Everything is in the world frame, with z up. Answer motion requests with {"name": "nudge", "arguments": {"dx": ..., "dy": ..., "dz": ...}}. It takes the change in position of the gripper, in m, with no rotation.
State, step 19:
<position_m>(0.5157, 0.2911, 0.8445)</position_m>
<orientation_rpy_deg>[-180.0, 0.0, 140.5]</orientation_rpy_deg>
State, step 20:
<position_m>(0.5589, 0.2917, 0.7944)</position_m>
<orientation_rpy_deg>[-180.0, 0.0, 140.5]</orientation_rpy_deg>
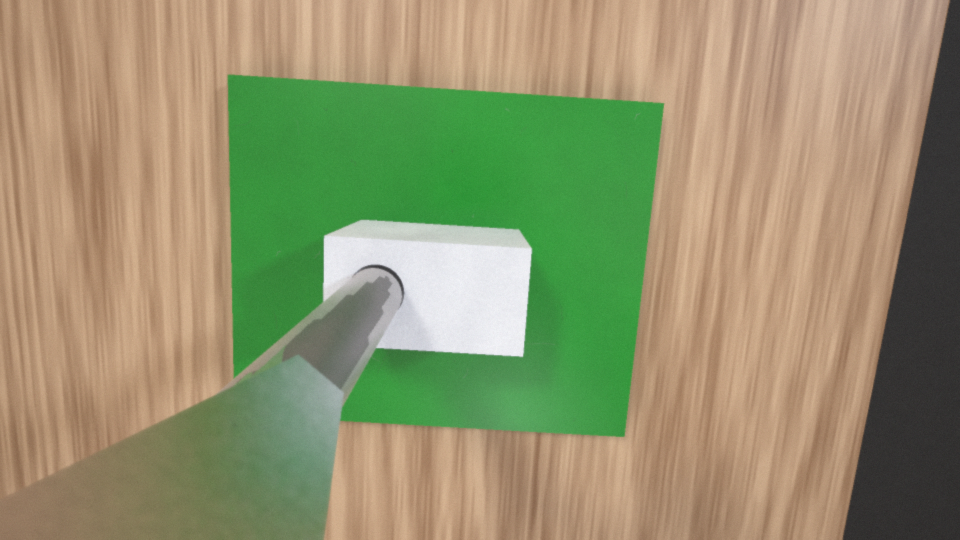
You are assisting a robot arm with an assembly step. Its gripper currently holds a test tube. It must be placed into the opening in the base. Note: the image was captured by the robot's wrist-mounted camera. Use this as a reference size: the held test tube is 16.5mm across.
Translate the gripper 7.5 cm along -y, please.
{"name": "nudge", "arguments": {"dx": 0.0000, "dy": -0.0750, "dz": 0.0000}}

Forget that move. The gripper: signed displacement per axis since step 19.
(0.0432, 0.0006, -0.0501)

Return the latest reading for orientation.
[-180.0, 0.0, 140.5]
